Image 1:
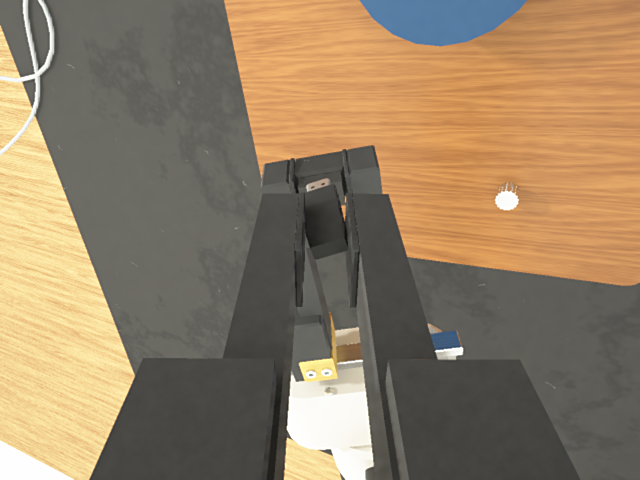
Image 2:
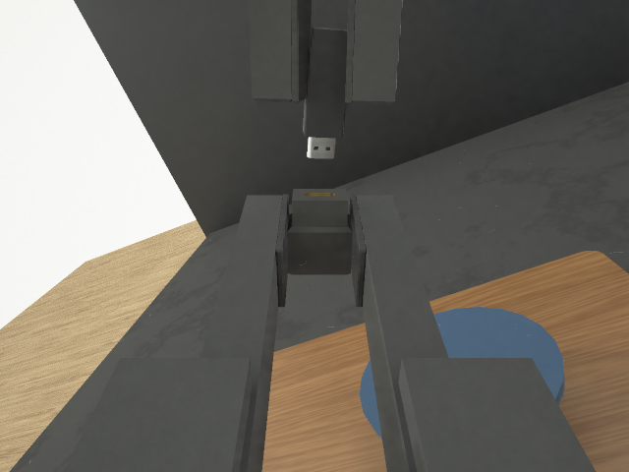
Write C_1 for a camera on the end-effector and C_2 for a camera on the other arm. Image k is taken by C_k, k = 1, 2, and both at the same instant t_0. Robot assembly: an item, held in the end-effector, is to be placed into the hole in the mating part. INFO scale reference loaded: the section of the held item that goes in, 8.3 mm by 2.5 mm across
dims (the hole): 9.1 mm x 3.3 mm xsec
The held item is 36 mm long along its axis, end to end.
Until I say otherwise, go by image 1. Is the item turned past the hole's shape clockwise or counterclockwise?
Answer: counterclockwise
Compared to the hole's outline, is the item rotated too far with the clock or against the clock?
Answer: against
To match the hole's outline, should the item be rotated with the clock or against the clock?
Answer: with
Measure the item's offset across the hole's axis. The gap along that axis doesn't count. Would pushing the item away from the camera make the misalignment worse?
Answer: No
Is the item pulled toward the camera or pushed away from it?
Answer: pulled
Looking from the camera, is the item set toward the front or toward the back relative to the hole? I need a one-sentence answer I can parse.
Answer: It is set toward the front.
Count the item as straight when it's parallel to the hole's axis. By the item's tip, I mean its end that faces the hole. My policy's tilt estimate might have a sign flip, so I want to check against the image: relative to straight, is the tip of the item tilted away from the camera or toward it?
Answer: The tip is tilted toward the camera.
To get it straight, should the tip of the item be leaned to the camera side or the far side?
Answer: Lean it 3° to the far side.
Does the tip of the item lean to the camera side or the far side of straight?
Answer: It leans to the camera side, by 3°.
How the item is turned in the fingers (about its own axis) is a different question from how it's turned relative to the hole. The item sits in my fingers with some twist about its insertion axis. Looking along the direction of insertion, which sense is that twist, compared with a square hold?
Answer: Counterclockwise
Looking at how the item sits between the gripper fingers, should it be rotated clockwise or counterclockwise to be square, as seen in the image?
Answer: Clockwise
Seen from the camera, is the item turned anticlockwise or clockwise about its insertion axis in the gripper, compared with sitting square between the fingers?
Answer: Anticlockwise
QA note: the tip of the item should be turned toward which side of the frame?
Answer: Right
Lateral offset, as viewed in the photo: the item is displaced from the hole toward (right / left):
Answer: Left
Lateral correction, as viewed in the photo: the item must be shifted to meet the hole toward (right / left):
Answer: Right
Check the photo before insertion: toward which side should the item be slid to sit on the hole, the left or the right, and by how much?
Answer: The right, 1 mm
